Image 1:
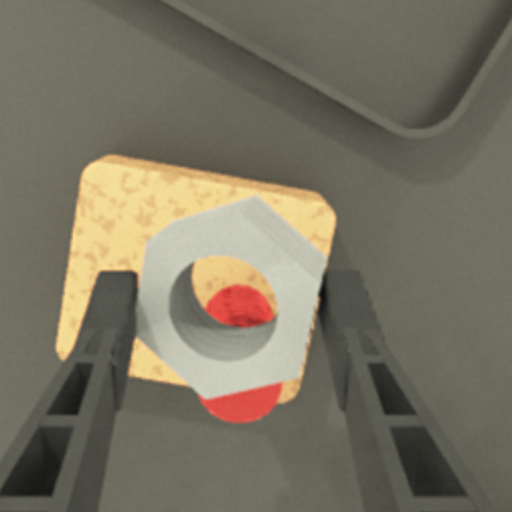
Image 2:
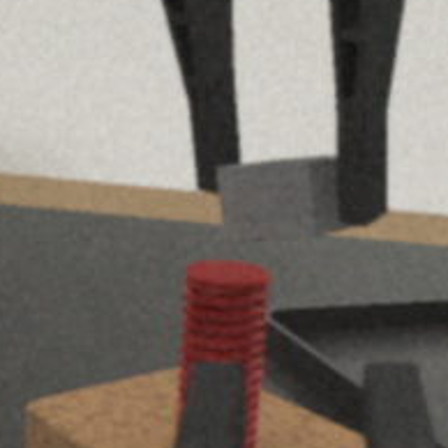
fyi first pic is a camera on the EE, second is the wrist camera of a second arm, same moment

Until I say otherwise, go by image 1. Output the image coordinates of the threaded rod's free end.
[239, 383]
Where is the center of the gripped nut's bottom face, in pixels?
[240, 280]
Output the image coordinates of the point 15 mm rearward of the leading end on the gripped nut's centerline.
[224, 305]
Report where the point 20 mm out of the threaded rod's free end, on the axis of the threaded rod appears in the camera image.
[240, 428]
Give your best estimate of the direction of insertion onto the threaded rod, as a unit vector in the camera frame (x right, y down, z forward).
[0.02, -0.18, 0.98]
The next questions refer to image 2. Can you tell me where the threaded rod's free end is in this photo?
[227, 270]
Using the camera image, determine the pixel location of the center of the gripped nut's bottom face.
[294, 229]
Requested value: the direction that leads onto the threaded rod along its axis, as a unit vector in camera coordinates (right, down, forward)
[-0.09, 0.96, 0.26]
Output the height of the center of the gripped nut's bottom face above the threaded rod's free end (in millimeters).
6.4 mm
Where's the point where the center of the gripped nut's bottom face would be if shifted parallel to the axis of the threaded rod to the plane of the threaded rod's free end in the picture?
[292, 254]
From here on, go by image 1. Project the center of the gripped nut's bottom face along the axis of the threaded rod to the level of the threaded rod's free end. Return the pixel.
[240, 272]
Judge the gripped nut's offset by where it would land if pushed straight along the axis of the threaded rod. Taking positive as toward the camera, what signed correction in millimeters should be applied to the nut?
-25.4 mm
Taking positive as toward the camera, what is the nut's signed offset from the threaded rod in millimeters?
+25.4 mm
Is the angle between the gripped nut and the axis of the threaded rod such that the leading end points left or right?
Right
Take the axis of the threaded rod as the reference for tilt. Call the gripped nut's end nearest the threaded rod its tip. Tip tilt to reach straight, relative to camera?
2° away from the camera.
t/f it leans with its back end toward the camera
false
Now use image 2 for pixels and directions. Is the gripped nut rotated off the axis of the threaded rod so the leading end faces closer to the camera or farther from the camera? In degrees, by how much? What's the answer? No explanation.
Closer, 5 degrees
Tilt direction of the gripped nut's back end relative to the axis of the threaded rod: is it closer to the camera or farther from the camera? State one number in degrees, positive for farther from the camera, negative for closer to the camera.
5
